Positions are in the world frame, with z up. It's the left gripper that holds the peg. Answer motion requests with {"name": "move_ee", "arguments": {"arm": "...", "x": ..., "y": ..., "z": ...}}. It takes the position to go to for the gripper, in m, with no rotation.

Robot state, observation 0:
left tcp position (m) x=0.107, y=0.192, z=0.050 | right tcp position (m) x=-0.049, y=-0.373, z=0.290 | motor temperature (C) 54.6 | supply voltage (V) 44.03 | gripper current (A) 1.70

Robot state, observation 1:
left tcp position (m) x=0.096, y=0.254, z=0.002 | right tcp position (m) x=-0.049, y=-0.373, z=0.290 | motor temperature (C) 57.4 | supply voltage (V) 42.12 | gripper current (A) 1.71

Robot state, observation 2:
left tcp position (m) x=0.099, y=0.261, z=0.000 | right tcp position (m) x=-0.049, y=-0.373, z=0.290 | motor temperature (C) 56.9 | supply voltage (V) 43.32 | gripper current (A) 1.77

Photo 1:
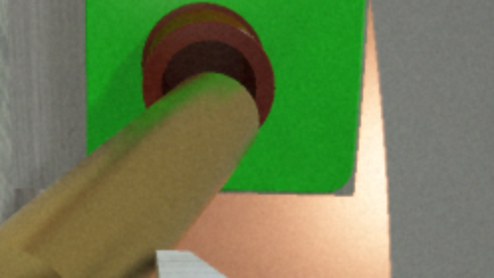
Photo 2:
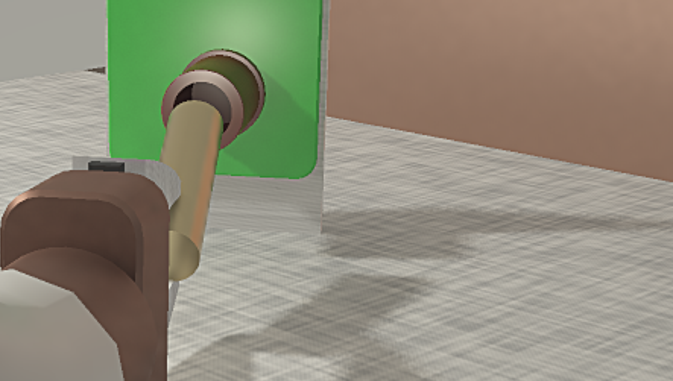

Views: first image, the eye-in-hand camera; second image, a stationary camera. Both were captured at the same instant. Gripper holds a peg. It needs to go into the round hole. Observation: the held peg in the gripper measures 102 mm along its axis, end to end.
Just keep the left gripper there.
{"name": "move_ee", "arguments": {"arm": "left", "x": 0.099, "y": 0.261, "z": 0.000}}
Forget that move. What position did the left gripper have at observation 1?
x=0.096, y=0.254, z=0.002
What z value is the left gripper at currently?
0.000
